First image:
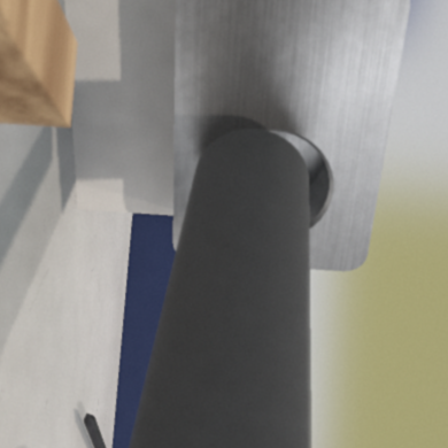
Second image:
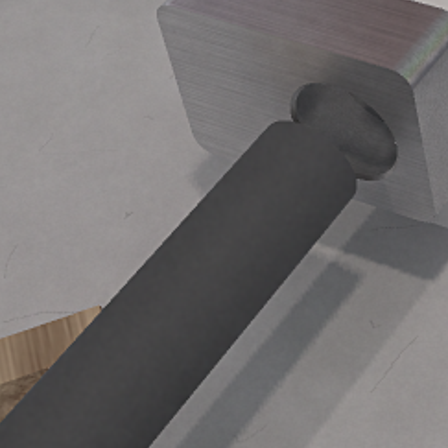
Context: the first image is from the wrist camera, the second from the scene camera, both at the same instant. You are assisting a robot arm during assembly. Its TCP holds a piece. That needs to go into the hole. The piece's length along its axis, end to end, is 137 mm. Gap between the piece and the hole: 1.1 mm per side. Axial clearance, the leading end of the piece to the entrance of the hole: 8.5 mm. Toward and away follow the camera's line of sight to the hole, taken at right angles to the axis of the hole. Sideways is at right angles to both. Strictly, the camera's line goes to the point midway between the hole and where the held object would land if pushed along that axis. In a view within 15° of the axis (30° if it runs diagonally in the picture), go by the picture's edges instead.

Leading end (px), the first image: (251, 182)
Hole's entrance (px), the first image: (270, 187)
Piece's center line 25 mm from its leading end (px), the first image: (245, 234)
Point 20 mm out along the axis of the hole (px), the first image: (269, 227)
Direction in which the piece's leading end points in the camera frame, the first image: [0.09, -0.57, 0.82]
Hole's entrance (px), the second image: (343, 132)
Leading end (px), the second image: (310, 162)
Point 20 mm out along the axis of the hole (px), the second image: (299, 184)
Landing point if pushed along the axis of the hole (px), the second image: (328, 141)
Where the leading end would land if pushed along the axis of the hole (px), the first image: (252, 166)

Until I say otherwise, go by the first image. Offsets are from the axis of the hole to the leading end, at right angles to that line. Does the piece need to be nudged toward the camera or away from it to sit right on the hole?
Away from it

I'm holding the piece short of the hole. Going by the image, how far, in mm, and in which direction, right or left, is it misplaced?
5 mm, left

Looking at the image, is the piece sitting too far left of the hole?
Yes

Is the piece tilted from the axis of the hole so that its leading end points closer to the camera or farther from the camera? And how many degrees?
1.0 deg farther

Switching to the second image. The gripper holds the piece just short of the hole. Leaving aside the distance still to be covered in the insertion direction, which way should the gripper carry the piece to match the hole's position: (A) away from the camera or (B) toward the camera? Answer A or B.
B

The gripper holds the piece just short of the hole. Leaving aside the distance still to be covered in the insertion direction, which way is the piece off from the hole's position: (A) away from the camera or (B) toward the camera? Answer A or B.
A
